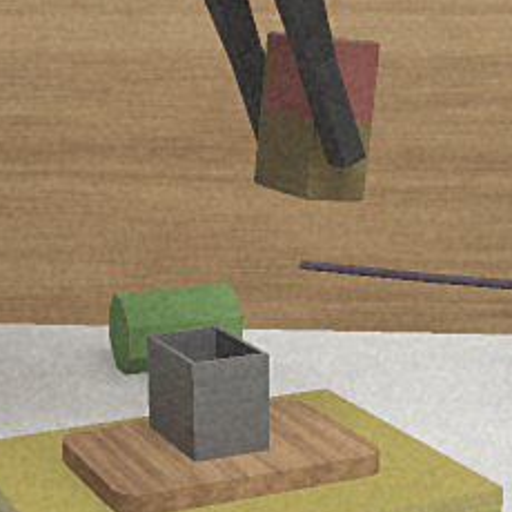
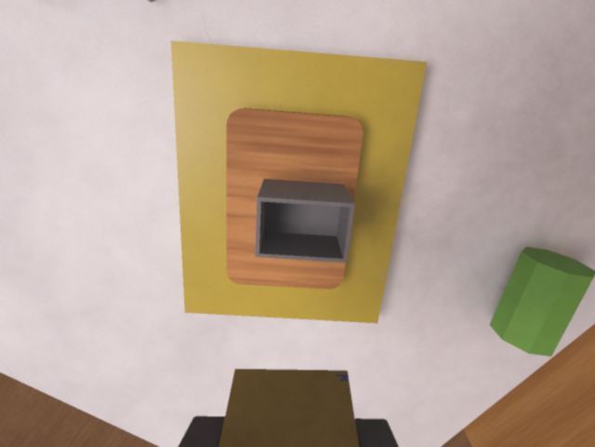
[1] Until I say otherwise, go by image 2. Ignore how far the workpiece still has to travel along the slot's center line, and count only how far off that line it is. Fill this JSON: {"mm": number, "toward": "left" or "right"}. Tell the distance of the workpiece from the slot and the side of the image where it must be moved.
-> {"mm": 5.2, "toward": "right"}
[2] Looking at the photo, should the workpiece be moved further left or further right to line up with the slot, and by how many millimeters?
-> Further right, 5.2 mm
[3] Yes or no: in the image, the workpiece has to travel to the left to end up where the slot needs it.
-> No
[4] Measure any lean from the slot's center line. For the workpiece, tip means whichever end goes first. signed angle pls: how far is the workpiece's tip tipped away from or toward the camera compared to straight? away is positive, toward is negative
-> -6.2°
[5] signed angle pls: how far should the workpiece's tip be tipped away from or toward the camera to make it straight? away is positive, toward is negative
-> +6.2°
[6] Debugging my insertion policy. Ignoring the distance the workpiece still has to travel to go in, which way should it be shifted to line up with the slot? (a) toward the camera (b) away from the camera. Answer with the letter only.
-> a
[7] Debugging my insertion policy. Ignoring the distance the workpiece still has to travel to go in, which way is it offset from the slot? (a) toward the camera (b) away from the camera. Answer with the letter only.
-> b
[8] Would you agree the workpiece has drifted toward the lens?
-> No
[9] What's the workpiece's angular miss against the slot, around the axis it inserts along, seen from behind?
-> 3.5 degrees counterclockwise
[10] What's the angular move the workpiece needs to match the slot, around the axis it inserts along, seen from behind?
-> 3.5 degrees clockwise
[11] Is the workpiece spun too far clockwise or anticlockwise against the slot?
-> anticlockwise
